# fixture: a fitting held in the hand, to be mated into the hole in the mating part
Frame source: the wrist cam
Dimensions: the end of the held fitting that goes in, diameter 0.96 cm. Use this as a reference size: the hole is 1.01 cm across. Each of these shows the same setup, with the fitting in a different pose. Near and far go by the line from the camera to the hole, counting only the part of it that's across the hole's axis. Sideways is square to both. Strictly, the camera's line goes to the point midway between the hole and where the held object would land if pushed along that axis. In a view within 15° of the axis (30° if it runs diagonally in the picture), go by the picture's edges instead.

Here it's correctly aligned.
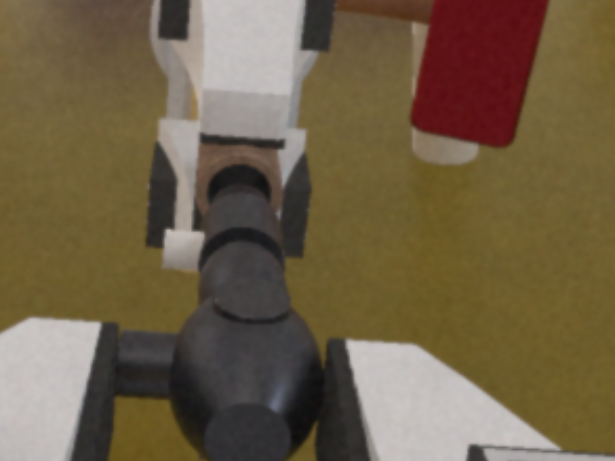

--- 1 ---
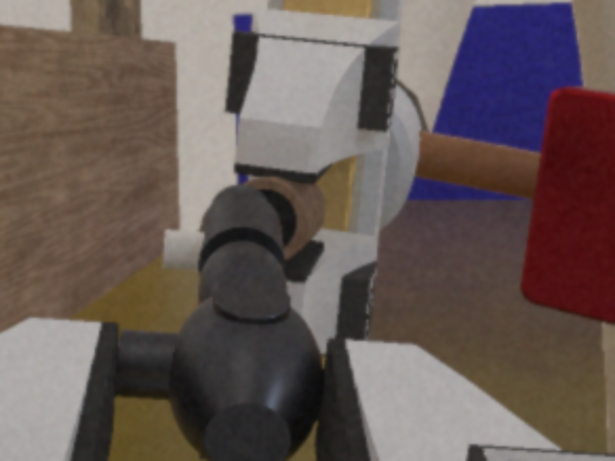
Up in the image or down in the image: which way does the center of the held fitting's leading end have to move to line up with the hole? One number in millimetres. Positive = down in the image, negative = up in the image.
3

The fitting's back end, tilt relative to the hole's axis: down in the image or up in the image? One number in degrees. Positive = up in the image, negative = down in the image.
-20
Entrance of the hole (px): [265, 221]

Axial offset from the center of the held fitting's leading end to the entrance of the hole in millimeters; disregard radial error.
Can't tell exactly when looking along the axis: roughly 7 to 24 mm. A look from the side would settle it.

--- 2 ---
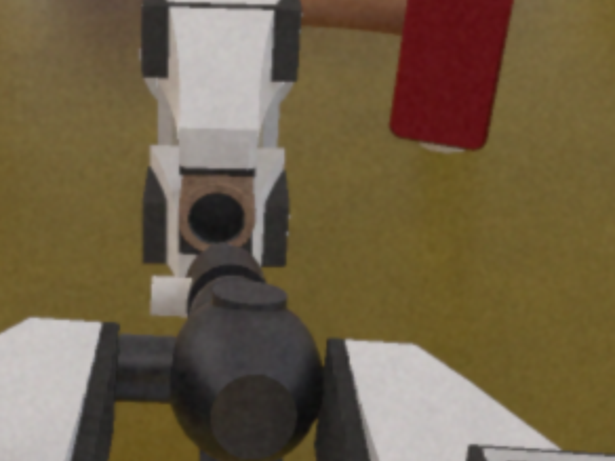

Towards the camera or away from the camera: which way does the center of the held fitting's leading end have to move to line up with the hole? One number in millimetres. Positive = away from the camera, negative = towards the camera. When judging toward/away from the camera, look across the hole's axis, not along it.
3

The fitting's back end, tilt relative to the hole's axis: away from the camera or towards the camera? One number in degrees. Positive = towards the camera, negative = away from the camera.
14
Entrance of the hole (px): [216, 219]
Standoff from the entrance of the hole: 24 mm

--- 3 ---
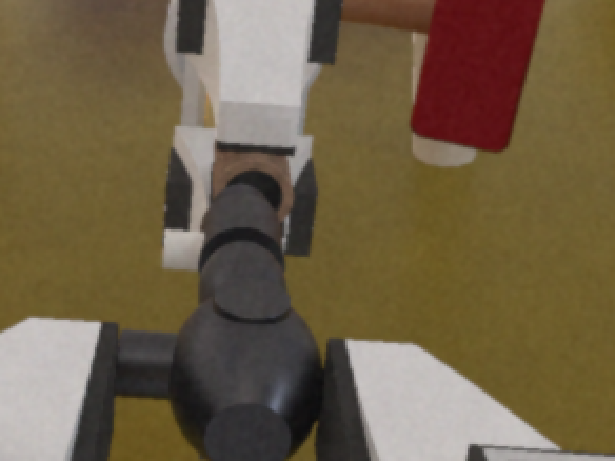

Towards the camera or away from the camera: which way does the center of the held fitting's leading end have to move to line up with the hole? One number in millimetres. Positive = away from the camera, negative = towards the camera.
6

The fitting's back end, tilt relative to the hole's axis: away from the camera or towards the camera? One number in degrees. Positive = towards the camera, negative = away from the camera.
0
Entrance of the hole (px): [252, 197]
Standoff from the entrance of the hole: 19 mm

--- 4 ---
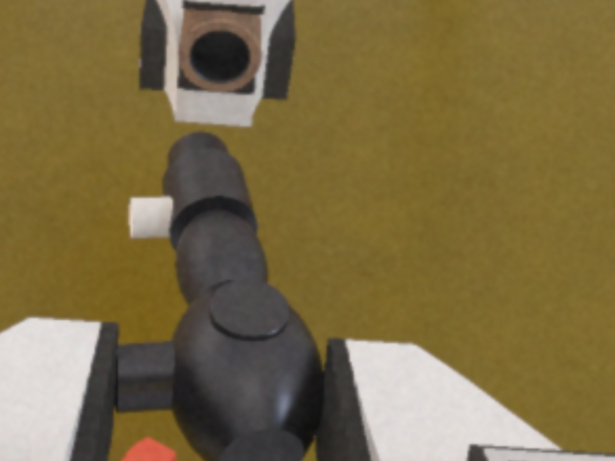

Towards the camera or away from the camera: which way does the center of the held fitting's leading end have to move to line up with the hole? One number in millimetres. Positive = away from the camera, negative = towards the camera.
-4
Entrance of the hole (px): [219, 57]
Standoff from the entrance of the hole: 24 mm

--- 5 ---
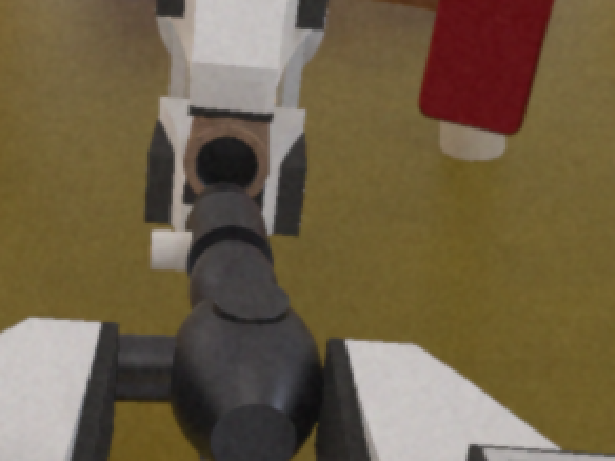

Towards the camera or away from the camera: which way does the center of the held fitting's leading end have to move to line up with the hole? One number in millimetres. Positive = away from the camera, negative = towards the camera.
-3
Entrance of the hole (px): [226, 166]
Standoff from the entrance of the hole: 10 mm

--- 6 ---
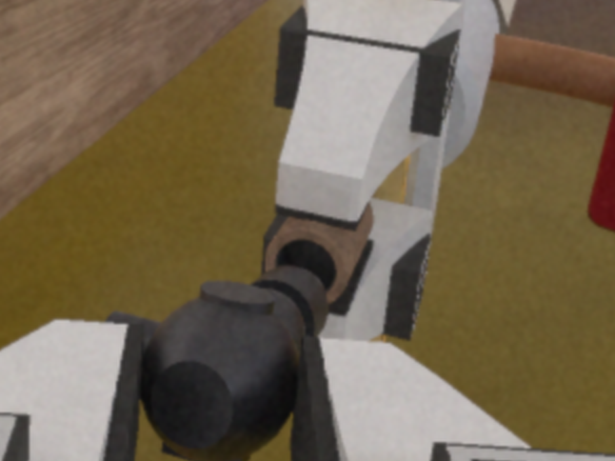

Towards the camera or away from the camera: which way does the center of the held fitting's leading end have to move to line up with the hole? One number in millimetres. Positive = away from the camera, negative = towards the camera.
1

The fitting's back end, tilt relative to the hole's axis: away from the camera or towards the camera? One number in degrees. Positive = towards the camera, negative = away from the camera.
15
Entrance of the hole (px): [305, 268]
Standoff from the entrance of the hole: 11 mm

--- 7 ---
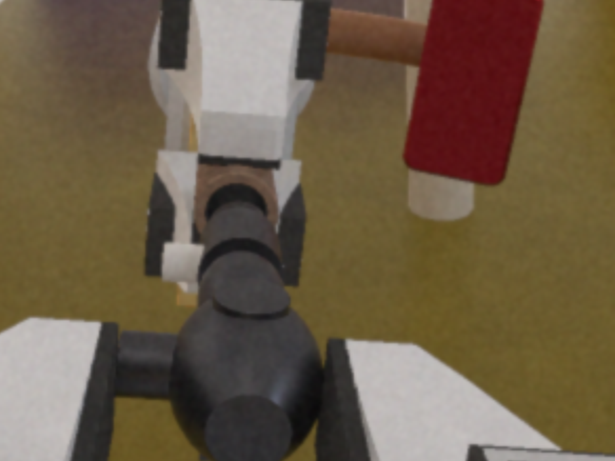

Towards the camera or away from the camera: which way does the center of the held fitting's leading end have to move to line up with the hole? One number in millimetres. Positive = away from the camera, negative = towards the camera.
1

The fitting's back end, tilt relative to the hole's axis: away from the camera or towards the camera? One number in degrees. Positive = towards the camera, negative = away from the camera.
0
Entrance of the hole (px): [236, 213]
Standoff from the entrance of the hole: 10 mm
